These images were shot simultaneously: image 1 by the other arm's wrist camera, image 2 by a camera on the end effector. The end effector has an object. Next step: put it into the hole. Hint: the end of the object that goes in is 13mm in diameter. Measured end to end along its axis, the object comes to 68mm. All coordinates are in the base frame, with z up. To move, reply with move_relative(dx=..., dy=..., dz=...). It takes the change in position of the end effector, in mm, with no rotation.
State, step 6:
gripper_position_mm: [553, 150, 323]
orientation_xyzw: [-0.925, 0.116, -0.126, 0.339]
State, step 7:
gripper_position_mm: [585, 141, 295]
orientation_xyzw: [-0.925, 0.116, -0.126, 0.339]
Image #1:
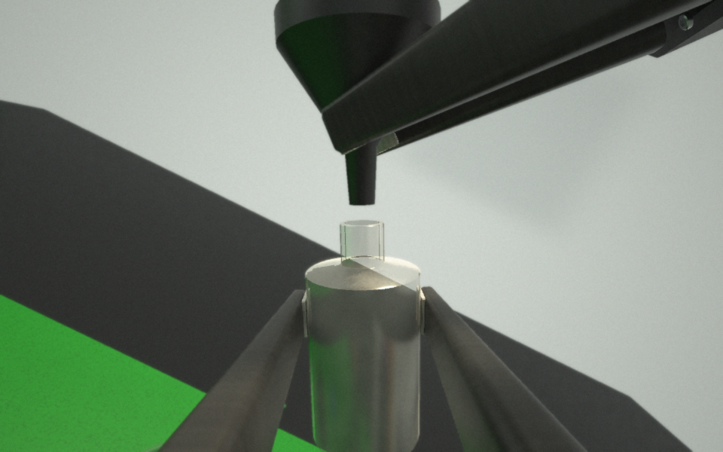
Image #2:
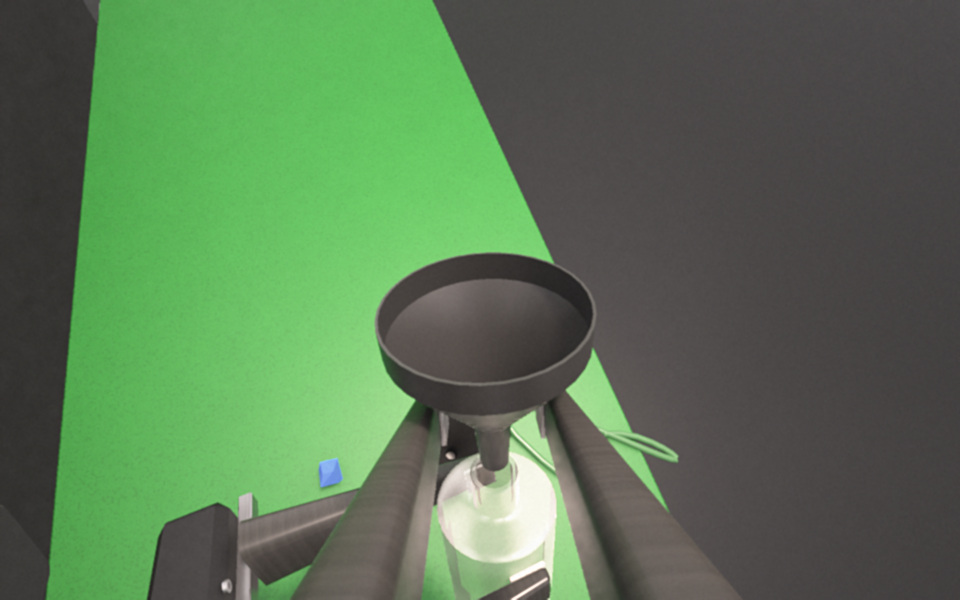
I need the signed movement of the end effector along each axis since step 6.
[32, -9, -28]
